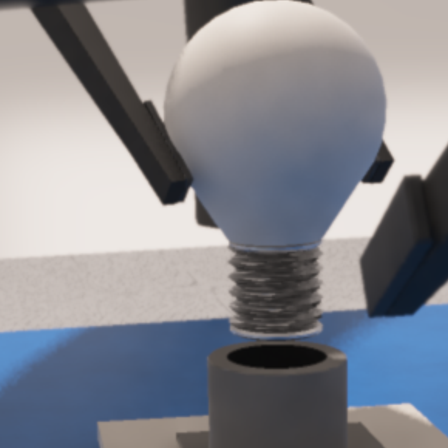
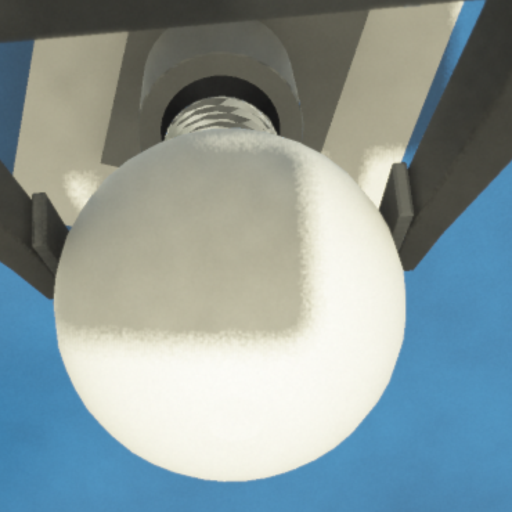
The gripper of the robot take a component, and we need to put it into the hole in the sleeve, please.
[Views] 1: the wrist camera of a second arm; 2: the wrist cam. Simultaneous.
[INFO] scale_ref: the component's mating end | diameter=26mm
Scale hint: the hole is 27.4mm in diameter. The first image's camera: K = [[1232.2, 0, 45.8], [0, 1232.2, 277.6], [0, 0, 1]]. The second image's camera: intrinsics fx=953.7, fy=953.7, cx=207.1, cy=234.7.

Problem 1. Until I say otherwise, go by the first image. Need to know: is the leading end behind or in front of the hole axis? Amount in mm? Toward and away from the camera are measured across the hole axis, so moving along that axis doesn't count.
0.5 mm in front
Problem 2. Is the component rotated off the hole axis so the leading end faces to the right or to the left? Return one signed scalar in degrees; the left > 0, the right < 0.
0
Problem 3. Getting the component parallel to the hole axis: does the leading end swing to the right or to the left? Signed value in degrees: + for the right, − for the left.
0
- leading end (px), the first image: (275, 331)
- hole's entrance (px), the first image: (276, 356)
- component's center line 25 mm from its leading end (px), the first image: (274, 241)
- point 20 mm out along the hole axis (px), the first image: (275, 285)
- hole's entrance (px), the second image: (220, 131)
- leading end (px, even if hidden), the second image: (220, 147)
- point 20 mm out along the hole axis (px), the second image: (222, 172)
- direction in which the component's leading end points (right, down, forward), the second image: [-0.01, -0.52, 0.86]
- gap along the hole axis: 7.3 mm
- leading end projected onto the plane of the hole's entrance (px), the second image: (219, 133)
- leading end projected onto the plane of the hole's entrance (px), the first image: (276, 356)
